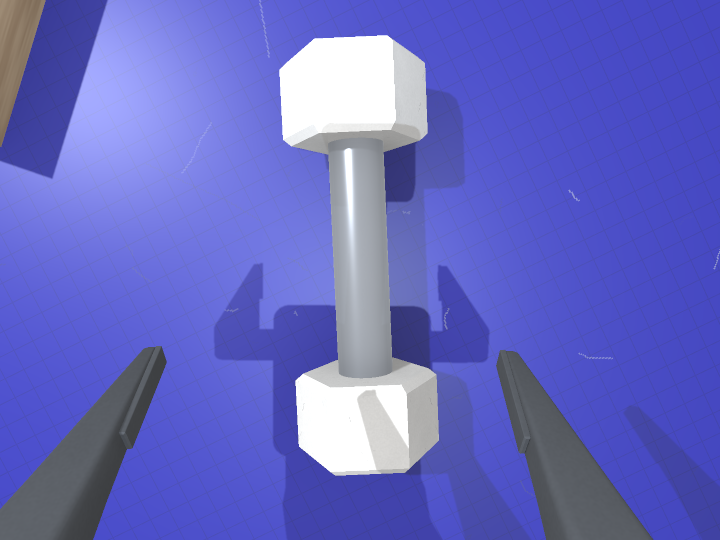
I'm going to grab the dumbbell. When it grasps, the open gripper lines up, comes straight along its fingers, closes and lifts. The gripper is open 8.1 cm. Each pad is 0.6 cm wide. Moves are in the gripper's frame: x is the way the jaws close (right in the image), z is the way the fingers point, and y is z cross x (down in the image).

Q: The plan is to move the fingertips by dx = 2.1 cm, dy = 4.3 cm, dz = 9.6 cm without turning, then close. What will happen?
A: It's held firmly, and lifts cleanly.

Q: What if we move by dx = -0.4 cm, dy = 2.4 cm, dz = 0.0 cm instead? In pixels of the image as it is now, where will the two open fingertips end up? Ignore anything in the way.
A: (170, 414) and (468, 418)

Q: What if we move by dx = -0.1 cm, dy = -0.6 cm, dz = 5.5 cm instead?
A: (209, 211) and (462, 214)

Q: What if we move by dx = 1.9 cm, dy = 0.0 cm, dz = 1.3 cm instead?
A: (250, 316) and (558, 320)

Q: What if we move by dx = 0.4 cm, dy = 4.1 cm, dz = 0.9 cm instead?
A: (215, 423) and (480, 426)
